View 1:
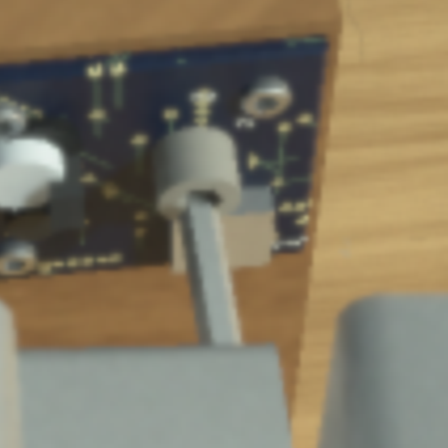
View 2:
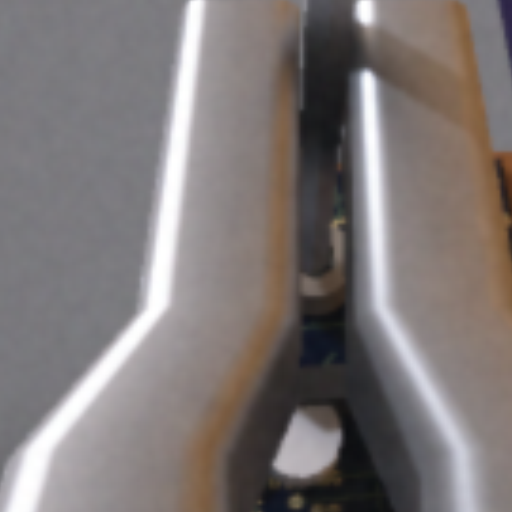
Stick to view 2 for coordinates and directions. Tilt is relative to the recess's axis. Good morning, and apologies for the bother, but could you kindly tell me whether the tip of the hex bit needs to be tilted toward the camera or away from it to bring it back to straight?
Away
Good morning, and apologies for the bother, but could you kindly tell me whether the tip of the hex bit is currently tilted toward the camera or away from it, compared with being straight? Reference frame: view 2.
Toward
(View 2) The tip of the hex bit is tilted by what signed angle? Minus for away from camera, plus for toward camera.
+2°
